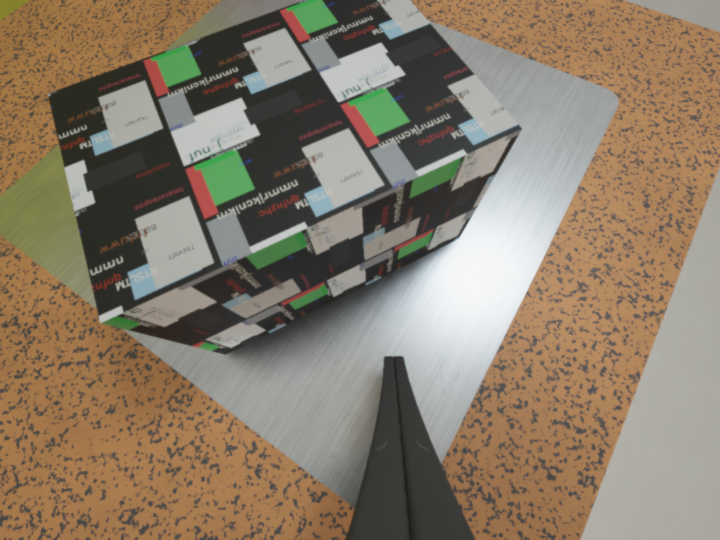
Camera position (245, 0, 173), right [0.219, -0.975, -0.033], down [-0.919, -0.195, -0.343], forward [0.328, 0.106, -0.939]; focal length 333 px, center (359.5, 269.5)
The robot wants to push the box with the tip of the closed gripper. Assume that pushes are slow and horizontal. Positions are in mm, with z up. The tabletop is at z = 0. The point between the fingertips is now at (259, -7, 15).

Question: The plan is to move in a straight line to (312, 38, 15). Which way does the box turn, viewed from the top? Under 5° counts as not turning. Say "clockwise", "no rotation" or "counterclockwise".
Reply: no rotation

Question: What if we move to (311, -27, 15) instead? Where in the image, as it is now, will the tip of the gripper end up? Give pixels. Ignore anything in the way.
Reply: (450, 268)
